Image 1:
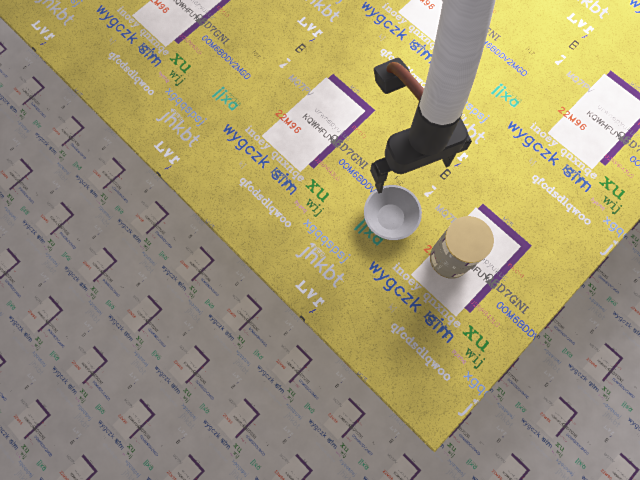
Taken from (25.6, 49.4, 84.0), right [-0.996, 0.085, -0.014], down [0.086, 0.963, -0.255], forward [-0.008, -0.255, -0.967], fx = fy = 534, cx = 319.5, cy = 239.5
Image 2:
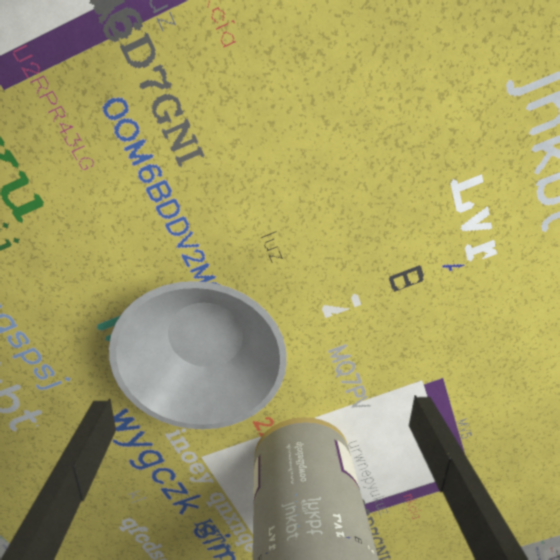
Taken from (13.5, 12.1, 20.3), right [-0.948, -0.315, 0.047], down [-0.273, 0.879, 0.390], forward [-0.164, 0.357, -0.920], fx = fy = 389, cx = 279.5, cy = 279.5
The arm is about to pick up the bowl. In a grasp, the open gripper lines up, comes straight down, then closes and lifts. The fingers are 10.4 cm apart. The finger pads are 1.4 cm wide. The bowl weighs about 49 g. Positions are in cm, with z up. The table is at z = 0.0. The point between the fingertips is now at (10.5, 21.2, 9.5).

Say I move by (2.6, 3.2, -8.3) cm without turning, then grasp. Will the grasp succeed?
Yes
